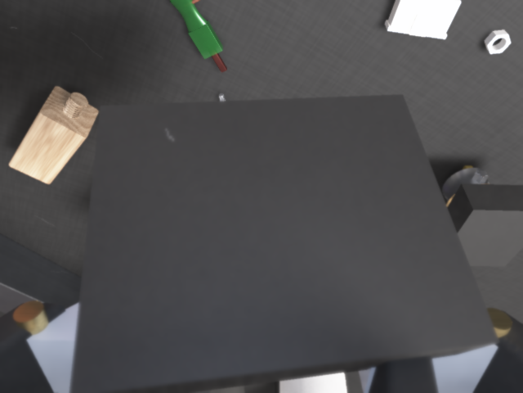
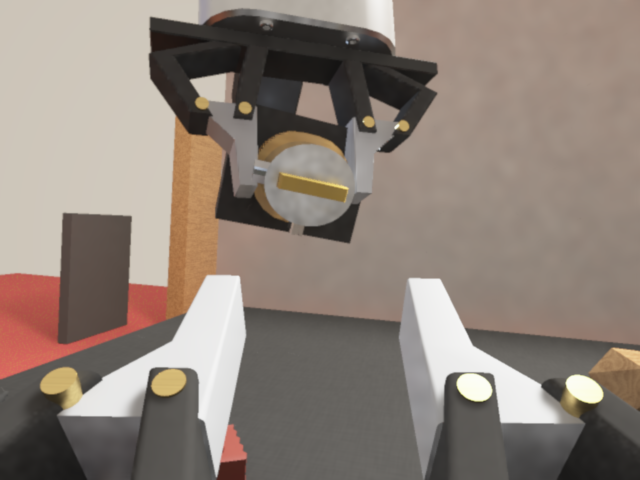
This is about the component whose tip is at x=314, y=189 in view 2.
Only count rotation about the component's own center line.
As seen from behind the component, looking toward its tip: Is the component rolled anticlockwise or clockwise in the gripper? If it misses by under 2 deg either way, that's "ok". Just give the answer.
Anticlockwise

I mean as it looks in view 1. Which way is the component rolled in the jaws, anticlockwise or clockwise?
Anticlockwise

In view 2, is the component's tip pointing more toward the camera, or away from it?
Toward

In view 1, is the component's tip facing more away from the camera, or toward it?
Away
